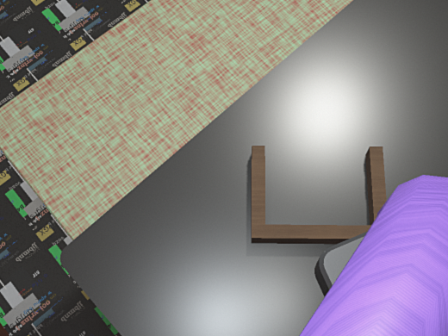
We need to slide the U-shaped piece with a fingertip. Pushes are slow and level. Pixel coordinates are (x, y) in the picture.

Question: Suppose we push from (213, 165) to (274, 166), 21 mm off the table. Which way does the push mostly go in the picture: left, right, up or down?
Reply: right

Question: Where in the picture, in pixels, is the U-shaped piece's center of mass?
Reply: (317, 208)

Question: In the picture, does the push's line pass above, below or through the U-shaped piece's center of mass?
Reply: Above it

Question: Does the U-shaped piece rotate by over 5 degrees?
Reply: Yes.
